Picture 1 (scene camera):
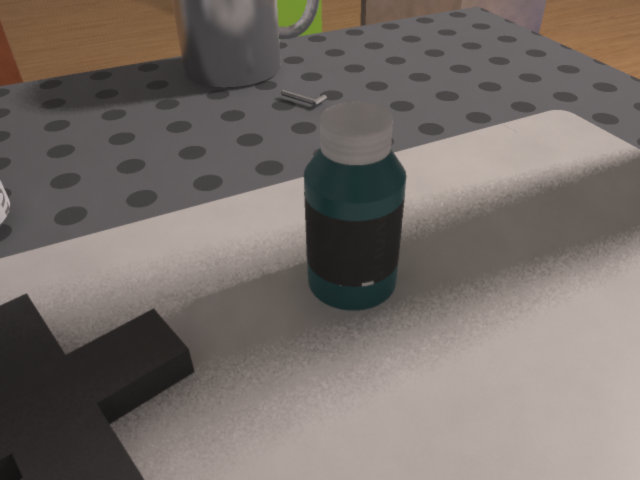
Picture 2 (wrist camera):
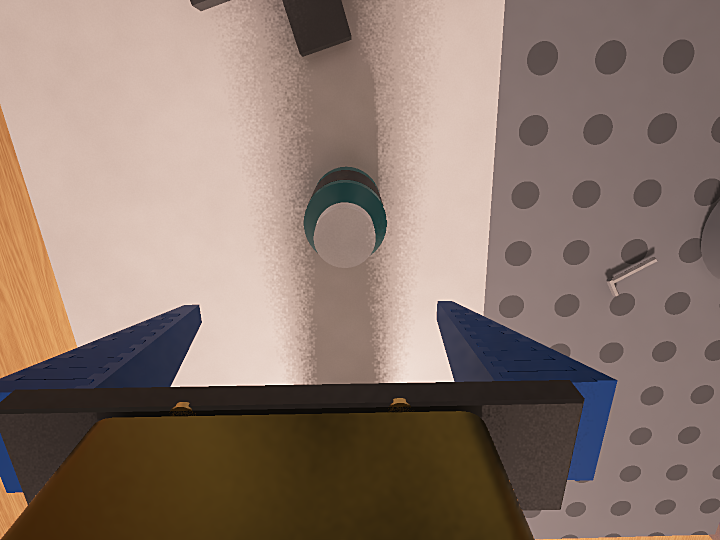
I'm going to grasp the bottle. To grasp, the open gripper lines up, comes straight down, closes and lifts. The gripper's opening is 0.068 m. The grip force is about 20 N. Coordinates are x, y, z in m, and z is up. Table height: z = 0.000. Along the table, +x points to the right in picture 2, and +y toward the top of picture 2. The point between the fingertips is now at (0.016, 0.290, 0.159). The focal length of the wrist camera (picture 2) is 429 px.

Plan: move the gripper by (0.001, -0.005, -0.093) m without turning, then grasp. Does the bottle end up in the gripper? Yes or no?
Yes

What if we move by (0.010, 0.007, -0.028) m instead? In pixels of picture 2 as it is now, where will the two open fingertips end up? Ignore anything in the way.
(253, 257) and (451, 254)

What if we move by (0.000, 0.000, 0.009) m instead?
(189, 328) and (442, 324)

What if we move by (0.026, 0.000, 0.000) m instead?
(293, 312) and (527, 309)

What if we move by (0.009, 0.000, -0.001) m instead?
(233, 310) and (466, 307)
